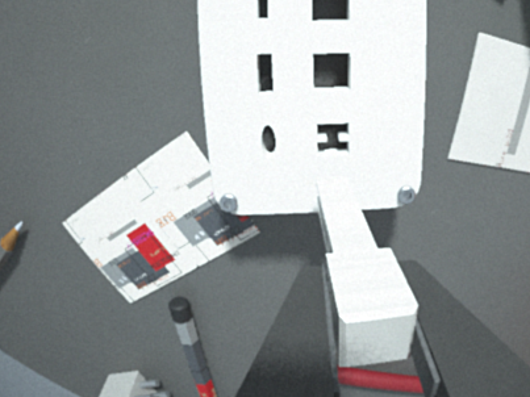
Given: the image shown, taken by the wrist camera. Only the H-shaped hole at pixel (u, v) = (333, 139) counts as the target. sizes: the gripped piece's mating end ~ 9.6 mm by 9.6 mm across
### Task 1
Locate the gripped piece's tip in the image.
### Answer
[331, 190]
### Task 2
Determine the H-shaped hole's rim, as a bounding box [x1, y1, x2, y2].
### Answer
[316, 123, 349, 155]
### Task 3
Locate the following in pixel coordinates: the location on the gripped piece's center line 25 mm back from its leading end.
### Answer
[342, 226]
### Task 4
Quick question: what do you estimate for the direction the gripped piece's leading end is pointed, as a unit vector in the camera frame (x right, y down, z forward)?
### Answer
[-0.12, -0.27, 0.95]
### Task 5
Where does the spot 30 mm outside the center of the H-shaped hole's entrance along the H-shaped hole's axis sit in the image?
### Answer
[342, 169]
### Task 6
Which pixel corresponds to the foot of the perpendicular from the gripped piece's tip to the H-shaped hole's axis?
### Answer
[336, 148]
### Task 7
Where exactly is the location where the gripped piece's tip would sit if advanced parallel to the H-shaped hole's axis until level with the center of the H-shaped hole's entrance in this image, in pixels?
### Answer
[328, 178]
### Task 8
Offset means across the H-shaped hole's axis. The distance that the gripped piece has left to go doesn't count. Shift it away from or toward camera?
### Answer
Toward
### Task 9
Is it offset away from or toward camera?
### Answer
Away
